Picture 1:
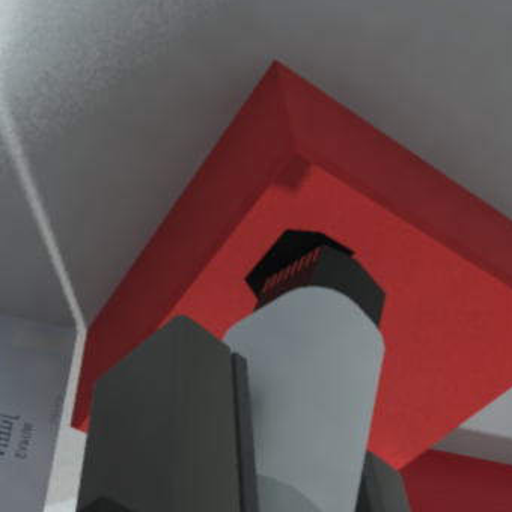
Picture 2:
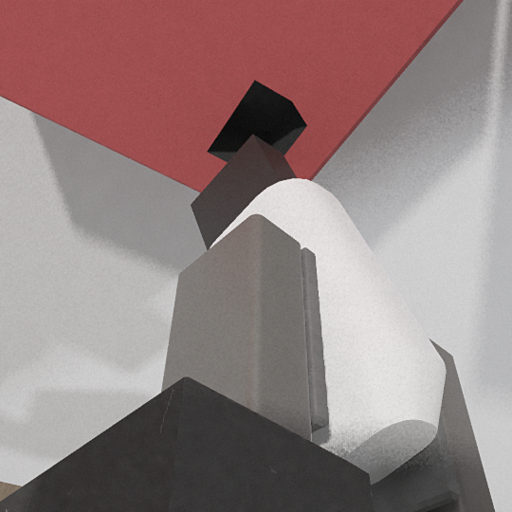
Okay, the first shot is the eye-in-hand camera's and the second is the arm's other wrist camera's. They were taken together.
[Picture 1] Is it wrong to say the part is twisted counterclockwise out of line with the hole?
Yes

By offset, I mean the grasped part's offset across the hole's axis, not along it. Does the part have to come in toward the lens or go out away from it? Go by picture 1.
out

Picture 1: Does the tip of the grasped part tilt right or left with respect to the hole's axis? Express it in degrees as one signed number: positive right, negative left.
17

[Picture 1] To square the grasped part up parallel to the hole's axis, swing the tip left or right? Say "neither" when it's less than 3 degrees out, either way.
left
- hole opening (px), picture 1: (294, 271)
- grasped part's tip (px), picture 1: (318, 289)
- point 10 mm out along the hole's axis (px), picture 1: (300, 309)
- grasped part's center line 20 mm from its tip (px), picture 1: (290, 376)
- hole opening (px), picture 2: (259, 133)
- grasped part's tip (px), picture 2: (245, 184)
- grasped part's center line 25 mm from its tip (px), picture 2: (296, 288)
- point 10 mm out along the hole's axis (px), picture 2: (259, 166)
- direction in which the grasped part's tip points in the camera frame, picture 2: [-0.30, -0.66, 0.69]
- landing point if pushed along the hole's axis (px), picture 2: (247, 151)
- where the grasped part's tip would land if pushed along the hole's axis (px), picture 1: (310, 252)

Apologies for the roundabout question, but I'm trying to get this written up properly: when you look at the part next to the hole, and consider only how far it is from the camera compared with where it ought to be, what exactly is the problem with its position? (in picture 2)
It's too far from the camera

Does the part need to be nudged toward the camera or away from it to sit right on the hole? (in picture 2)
Toward it
